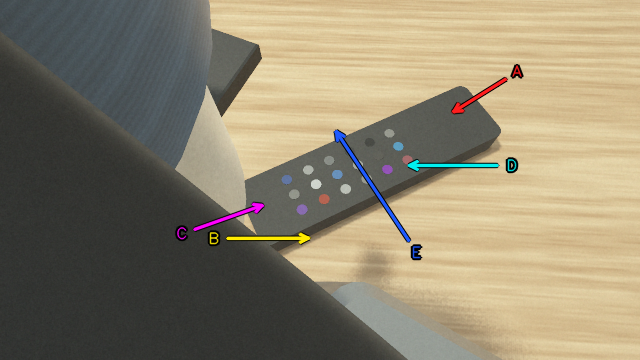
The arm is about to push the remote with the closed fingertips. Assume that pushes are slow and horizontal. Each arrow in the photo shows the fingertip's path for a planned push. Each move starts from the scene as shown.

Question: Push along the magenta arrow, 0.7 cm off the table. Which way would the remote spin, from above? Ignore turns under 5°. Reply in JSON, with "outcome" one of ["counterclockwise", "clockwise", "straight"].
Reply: {"outcome": "straight"}

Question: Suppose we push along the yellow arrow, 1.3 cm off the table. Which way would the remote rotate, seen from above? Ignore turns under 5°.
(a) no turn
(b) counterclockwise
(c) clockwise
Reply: b

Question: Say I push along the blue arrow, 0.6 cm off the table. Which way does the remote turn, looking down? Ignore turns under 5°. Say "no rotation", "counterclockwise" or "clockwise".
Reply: clockwise
